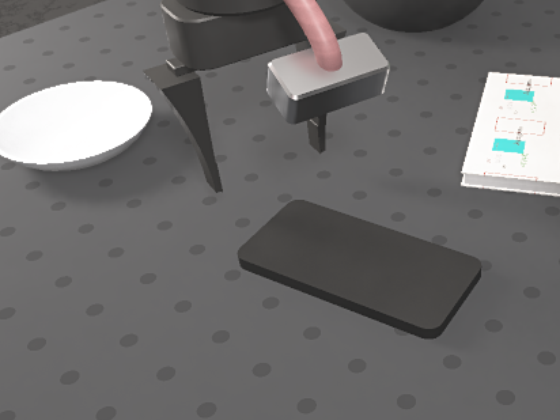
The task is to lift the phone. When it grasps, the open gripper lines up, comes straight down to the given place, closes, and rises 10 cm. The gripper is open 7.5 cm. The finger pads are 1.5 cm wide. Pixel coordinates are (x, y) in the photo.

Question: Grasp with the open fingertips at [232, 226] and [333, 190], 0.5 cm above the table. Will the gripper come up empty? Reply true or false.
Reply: true
